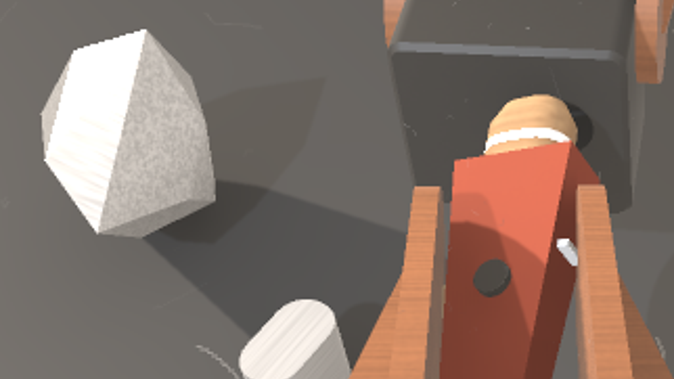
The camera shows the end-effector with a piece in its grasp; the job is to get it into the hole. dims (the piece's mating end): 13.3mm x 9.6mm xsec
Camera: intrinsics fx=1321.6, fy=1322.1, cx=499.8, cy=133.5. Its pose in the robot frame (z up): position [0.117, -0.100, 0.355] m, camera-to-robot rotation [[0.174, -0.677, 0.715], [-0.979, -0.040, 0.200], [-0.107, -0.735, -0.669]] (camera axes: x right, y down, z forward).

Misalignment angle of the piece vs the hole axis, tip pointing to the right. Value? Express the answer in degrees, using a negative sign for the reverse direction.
-3
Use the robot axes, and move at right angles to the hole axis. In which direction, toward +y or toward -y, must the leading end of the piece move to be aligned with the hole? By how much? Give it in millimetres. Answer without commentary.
0.2 mm -y
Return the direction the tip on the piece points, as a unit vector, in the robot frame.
[0.98, 0.01, 0.20]
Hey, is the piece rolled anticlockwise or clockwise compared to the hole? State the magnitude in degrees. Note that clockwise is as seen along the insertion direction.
20° anticlockwise
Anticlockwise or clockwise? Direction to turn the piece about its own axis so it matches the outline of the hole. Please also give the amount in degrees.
20° clockwise
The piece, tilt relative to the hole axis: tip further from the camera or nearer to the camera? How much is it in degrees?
10° nearer
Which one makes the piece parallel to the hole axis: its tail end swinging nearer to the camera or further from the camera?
Nearer
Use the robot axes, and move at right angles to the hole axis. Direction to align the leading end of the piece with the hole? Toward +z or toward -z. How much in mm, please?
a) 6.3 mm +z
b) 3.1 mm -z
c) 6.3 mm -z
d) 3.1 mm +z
c
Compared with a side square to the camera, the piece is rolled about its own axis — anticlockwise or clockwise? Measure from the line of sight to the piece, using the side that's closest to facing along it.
Anticlockwise
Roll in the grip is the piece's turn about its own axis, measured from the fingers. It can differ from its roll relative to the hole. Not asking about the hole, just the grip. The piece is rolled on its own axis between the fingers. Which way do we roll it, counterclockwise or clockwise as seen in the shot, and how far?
Clockwise, 26°
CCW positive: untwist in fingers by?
-26°
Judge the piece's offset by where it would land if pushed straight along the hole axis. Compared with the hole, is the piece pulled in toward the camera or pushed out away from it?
Pulled in
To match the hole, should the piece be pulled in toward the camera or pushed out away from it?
Pushed out
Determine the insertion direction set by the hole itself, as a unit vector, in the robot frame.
[1.00, 0.00, 0.01]
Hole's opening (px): [544, 126]
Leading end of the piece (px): [536, 111]
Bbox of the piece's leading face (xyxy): [504, 95, 568, 126]
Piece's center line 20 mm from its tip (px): [518, 225]
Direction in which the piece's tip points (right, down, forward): [0.14, -0.81, 0.57]
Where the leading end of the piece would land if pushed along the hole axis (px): [539, 96]
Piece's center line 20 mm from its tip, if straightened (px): [513, 209]
